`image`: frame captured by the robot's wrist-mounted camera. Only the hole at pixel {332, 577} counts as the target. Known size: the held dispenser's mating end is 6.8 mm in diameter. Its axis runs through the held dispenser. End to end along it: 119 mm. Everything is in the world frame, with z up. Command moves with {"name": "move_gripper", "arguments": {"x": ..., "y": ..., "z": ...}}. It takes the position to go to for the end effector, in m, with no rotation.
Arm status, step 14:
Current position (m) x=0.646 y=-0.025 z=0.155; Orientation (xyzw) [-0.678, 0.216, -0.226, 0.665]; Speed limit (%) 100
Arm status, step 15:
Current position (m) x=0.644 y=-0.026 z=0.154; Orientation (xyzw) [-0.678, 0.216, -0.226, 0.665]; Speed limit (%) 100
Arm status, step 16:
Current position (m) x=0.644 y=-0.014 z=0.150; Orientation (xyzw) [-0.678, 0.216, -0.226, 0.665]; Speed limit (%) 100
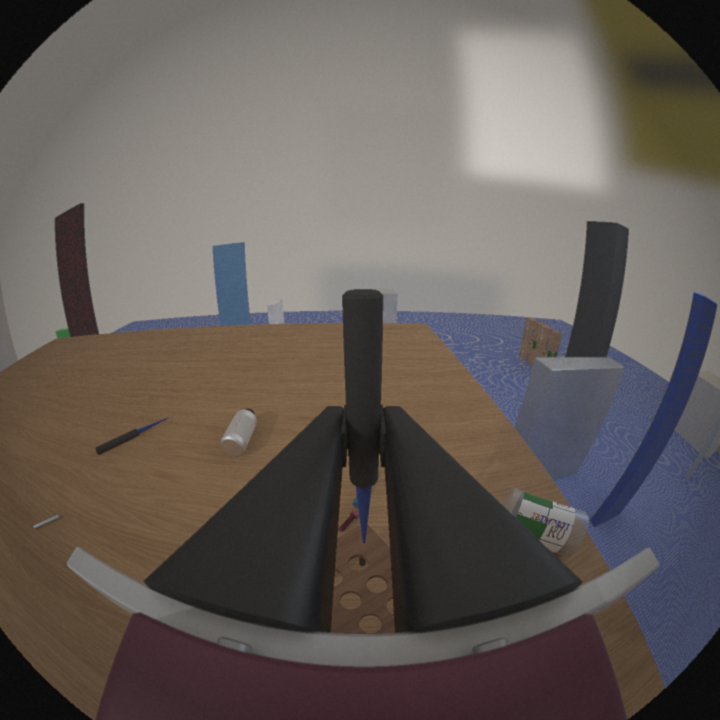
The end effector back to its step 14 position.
{"name": "move_gripper", "arguments": {"x": 0.646, "y": -0.025, "z": 0.155}}
